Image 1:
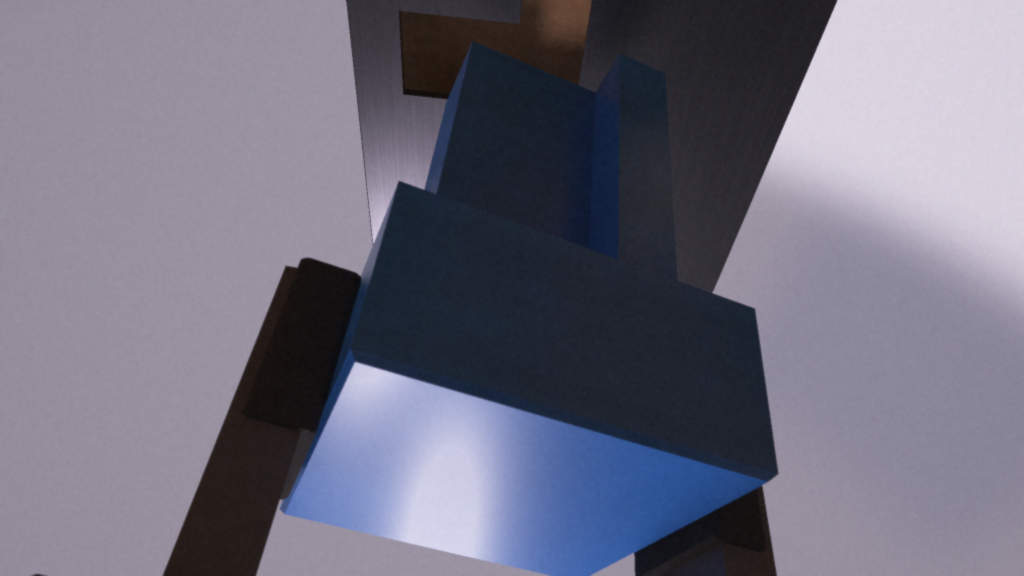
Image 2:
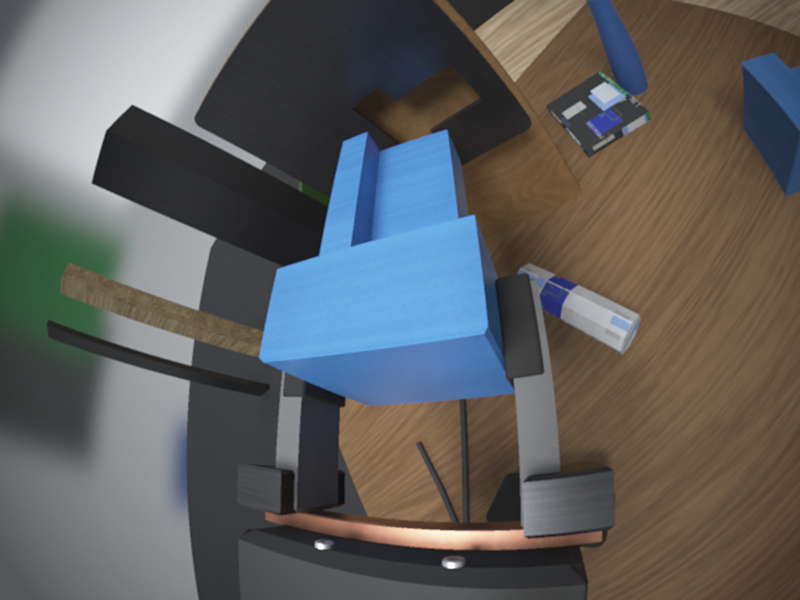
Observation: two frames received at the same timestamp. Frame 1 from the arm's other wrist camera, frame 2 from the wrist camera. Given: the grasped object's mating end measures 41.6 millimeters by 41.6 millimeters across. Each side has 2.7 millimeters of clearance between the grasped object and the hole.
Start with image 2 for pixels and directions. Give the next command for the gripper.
Swing the grasped object's tail end 3° to the far side, pivoting on its leading end. Roll it 19° counterclockwise, as seen from its tail end. Move the grasped object 9 mm right and 12 mm to the near side. Then push it straight in.
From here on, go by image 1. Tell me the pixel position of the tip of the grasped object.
(541, 107)
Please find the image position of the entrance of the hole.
(490, 64)
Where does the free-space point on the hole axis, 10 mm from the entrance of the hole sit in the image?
(486, 85)
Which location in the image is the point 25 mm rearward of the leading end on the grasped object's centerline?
(532, 180)
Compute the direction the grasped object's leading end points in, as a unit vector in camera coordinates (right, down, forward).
[0.10, -0.78, 0.62]
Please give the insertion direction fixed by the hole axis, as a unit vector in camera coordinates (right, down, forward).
[0.08, -0.74, 0.67]
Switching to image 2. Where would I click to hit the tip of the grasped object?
(408, 160)
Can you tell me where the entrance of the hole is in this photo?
(425, 110)
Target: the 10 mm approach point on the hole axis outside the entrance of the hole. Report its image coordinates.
(426, 122)
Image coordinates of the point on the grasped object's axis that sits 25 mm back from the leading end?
(408, 200)
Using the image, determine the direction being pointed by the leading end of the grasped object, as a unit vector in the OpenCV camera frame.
[0.02, -0.88, 0.47]
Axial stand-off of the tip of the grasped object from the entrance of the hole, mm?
22 mm
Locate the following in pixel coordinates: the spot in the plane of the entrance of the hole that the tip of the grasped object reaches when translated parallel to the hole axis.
(407, 130)
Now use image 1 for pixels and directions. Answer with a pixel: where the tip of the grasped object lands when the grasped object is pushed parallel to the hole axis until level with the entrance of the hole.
(545, 57)
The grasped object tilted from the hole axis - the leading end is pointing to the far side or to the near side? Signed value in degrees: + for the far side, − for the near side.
-3
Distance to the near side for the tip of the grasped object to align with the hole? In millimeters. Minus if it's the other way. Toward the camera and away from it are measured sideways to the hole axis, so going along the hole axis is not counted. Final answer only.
-4
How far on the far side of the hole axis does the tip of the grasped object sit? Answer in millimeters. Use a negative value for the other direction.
-4
